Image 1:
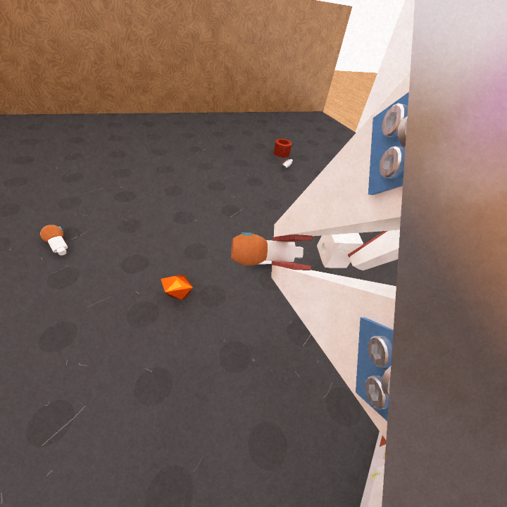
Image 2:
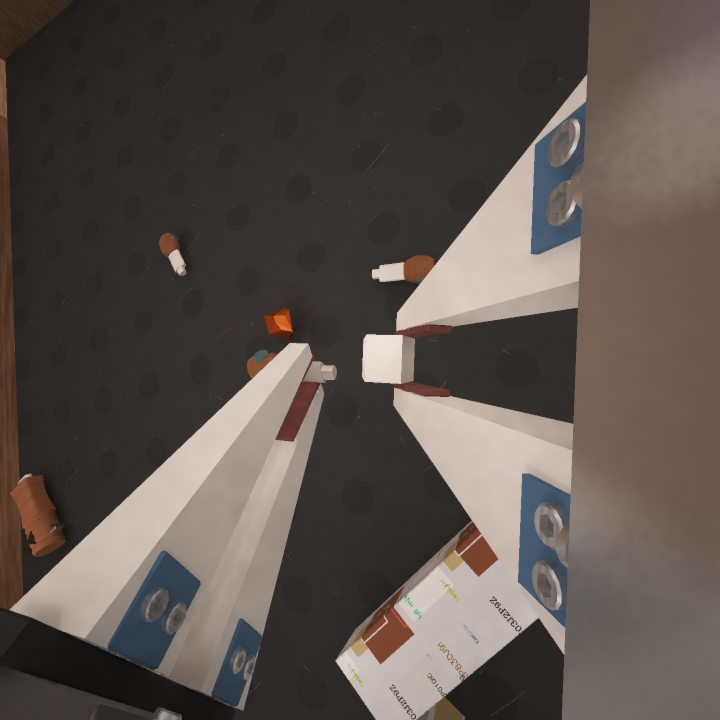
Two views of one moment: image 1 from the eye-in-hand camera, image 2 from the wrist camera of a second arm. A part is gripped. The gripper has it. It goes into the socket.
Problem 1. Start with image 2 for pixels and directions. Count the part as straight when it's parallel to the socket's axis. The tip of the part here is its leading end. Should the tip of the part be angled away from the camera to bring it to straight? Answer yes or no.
no
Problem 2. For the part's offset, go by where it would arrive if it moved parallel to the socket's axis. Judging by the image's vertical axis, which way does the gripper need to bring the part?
Up
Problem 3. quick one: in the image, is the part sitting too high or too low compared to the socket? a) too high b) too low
b
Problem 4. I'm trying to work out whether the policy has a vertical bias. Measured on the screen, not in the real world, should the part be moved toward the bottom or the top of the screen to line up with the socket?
Top
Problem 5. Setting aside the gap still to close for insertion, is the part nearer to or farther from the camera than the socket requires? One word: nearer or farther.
nearer
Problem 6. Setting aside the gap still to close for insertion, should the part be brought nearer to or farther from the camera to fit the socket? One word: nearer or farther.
farther
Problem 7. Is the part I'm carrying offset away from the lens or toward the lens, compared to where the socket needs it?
It's offset toward the lens.
